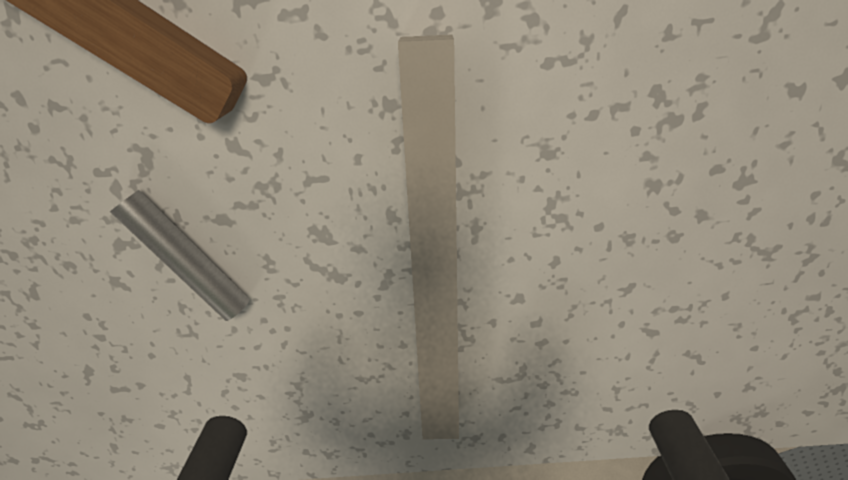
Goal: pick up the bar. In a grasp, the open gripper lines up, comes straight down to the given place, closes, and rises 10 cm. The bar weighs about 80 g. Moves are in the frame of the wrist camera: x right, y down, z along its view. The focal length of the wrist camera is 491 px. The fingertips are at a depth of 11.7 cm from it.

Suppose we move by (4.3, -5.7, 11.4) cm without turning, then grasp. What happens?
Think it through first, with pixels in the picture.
Open fingertips: (425, 215) and (630, 210)
Their height above the table: 0.9 cm
Way in: a finger hits the bar at (408, 216).
Answer: A finger hits the bar on the way in.
